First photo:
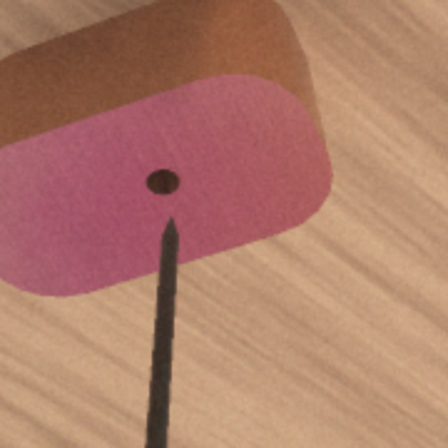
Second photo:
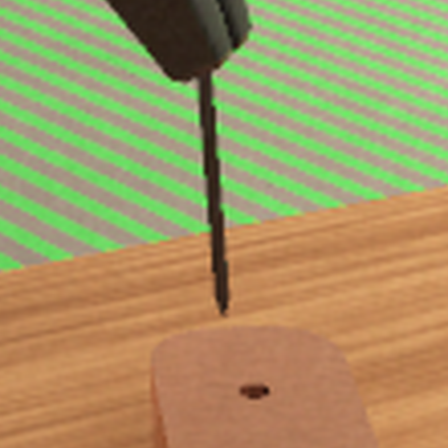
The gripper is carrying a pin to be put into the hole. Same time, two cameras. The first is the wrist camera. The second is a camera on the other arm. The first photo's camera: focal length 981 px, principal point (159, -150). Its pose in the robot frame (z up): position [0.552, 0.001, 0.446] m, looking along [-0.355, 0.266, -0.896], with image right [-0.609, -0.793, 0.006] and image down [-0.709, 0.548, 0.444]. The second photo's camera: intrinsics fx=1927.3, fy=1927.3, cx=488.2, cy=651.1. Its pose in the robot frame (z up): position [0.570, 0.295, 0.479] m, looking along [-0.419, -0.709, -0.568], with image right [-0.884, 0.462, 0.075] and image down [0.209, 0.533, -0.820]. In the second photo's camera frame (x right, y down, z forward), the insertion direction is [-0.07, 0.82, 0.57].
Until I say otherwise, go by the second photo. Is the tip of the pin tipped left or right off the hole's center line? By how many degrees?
3.9° right

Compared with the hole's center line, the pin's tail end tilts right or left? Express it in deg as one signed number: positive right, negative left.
-3.9

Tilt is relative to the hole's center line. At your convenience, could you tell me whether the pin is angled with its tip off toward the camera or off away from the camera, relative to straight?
Away

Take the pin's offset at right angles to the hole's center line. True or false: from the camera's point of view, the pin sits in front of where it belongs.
False

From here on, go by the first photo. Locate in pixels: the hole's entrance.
(163, 182)

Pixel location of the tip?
(171, 217)

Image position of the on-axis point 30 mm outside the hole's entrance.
(165, 394)

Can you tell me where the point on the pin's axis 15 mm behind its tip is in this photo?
(164, 320)

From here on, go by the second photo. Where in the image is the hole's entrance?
(254, 391)

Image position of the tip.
(224, 318)

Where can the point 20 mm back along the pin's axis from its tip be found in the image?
(213, 188)

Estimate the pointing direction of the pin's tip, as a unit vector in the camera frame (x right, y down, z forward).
[-0.01, 0.79, 0.62]

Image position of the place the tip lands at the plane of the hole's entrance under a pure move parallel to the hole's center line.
(224, 383)

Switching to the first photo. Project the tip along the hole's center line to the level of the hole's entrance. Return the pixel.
(170, 154)

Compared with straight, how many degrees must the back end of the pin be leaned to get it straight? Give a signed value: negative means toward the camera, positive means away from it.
+3.0°

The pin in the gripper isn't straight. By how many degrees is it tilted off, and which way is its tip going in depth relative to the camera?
3.0°, tip away from the camera

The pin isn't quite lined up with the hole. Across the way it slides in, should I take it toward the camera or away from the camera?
away

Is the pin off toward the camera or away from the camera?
toward the camera
